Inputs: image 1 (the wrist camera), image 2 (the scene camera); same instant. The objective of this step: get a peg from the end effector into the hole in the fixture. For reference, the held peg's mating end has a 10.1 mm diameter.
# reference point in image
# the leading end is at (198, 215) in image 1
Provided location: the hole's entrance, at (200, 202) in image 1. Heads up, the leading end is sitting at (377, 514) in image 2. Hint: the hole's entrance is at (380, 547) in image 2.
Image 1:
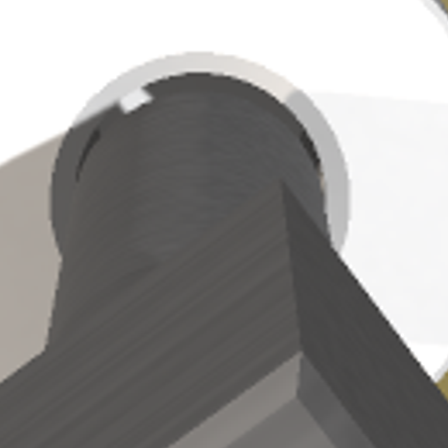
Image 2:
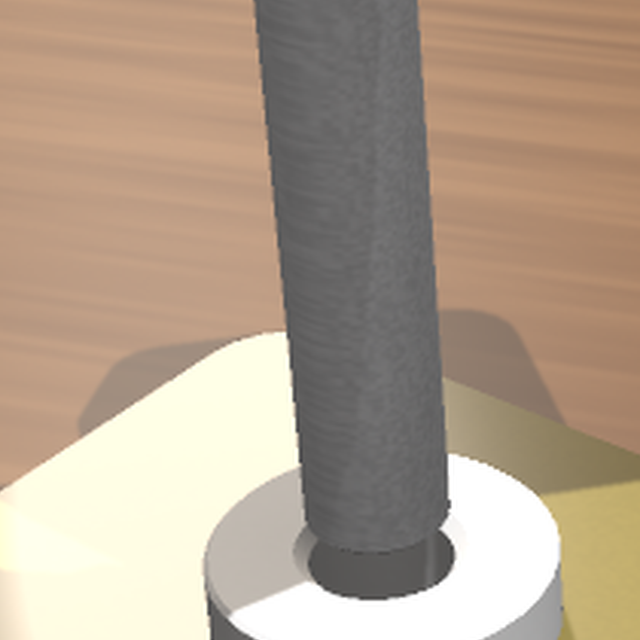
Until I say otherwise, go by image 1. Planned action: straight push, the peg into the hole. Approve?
Yes. It's lined up and straight, so slide it straight in.
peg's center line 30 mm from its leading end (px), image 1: (198, 388)
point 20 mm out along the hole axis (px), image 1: (199, 304)
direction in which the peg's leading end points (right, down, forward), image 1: [0.00, -0.28, 0.96]
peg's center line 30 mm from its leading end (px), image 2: (346, 131)
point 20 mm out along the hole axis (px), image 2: (360, 302)
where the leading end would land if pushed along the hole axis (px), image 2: (380, 546)
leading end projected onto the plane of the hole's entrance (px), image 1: (198, 202)
